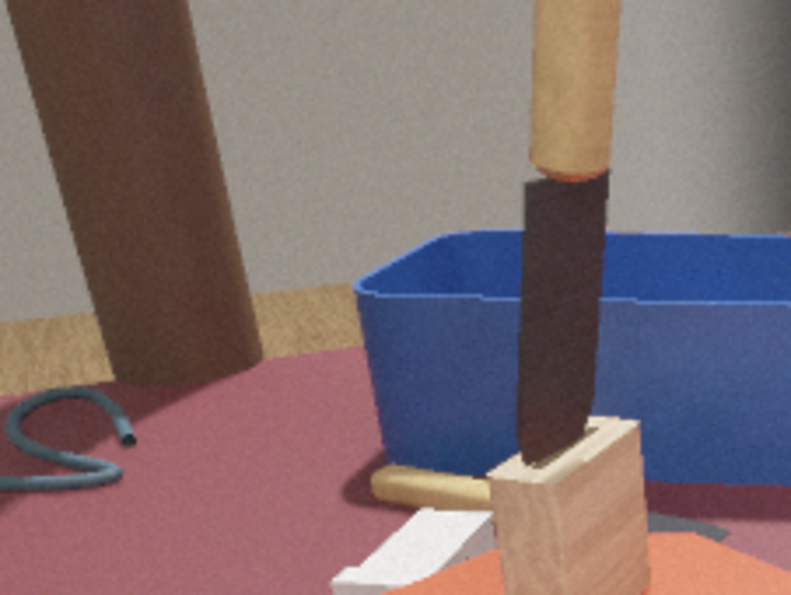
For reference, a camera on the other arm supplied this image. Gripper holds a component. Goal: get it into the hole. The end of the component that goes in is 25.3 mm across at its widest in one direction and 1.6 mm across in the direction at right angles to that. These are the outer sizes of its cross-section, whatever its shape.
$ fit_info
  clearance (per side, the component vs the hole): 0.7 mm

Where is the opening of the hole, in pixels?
[567, 447]
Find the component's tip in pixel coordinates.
[554, 451]
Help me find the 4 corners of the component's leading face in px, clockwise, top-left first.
[523, 466], [580, 436], [583, 437], [527, 468]
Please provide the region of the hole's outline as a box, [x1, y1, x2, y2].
[530, 426, 601, 469]
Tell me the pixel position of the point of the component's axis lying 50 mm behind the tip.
[567, 216]
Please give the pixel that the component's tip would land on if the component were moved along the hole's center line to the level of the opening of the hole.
[556, 471]
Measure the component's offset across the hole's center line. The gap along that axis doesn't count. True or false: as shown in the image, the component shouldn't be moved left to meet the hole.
True
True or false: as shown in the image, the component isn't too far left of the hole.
False
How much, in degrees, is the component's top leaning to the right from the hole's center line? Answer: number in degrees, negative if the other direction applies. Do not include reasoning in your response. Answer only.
+8
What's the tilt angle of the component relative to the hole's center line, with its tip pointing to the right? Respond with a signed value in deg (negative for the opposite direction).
-8
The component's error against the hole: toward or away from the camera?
Toward
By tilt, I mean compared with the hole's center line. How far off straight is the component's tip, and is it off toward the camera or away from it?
5°, away from the camera
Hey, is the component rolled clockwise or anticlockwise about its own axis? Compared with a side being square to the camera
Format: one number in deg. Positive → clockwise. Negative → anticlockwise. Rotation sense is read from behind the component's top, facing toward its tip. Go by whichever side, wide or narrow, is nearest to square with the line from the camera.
+34
